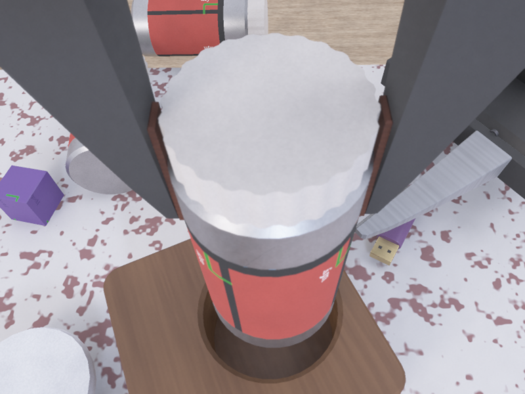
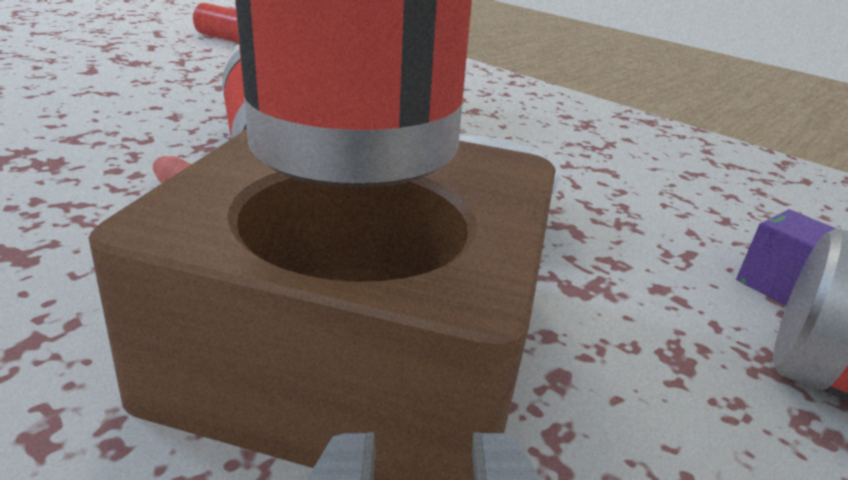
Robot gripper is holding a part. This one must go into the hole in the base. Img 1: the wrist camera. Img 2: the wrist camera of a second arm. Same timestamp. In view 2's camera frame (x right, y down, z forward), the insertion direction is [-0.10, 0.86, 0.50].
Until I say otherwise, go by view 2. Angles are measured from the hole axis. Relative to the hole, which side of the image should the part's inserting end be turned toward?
Left
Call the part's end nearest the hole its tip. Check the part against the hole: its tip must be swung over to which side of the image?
Left
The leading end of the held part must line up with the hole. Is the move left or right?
right
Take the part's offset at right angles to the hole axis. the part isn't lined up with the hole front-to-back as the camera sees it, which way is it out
forward, toward the camera
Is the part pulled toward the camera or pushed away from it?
pulled
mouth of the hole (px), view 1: [269, 306]
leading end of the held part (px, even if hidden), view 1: [273, 286]
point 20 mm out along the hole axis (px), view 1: [267, 287]
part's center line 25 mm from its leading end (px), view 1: [272, 258]
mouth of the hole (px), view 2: [355, 212]
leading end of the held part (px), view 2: [355, 146]
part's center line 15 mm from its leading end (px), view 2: [355, 82]
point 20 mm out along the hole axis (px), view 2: [359, 136]
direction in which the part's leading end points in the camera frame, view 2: [-0.06, 0.86, 0.50]
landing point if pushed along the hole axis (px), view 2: [352, 216]
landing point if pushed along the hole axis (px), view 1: [274, 304]
